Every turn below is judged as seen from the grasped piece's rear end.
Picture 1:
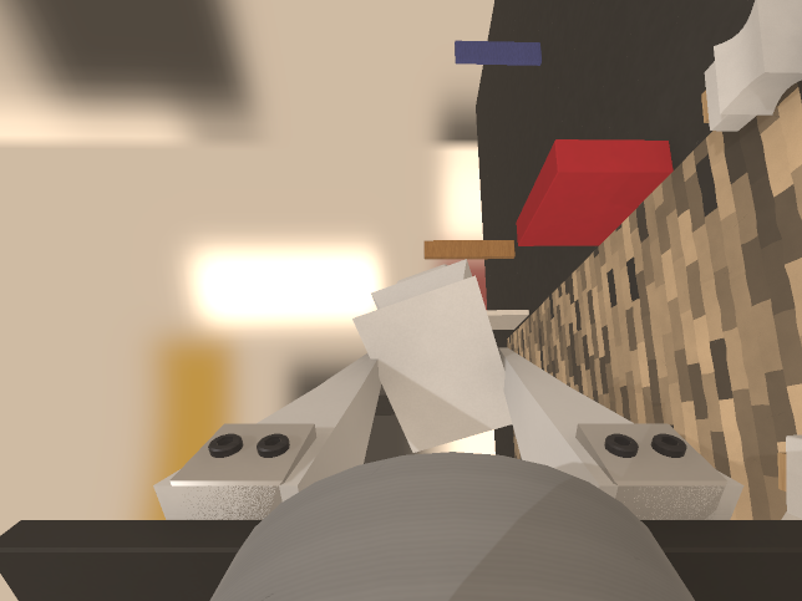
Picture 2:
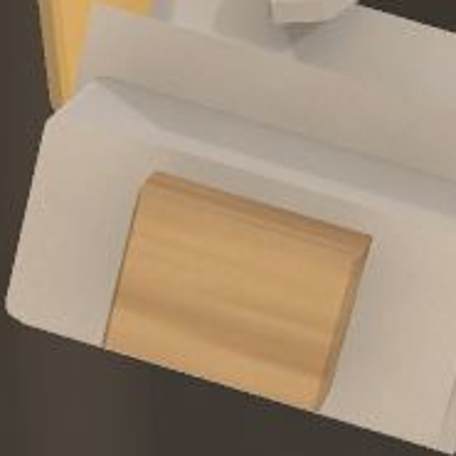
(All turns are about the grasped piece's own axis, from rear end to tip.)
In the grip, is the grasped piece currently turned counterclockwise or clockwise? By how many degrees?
counterclockwise, 19°
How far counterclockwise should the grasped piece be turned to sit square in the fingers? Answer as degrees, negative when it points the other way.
-19
